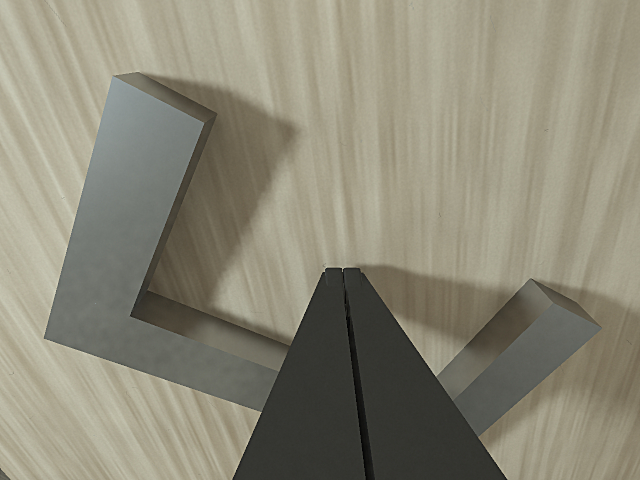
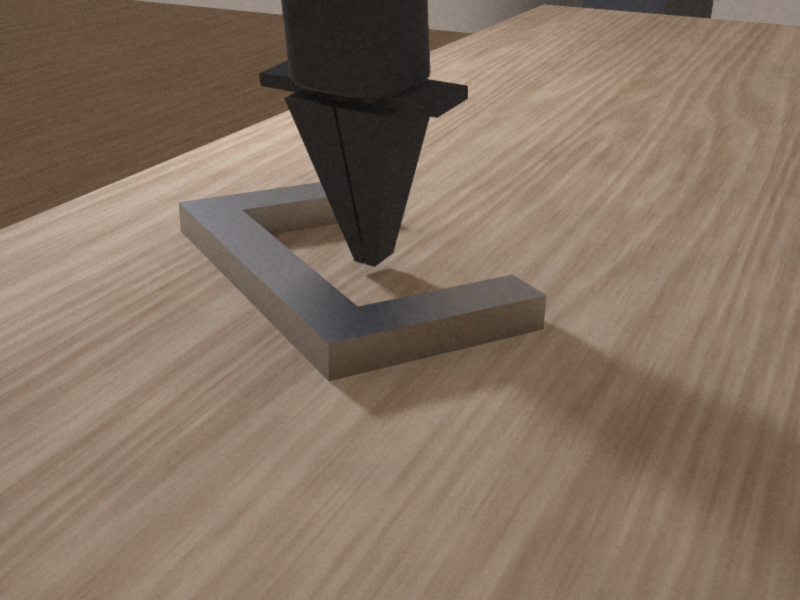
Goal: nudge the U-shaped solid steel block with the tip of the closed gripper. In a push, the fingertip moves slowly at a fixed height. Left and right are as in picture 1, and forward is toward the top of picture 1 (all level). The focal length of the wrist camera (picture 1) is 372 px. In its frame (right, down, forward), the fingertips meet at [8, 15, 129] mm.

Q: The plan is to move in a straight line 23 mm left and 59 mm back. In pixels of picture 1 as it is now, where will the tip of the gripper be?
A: [283, 401]

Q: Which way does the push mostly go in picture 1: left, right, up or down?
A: down

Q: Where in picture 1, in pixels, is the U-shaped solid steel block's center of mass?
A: [306, 344]

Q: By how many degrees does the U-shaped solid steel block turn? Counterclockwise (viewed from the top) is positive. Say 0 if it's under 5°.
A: 0
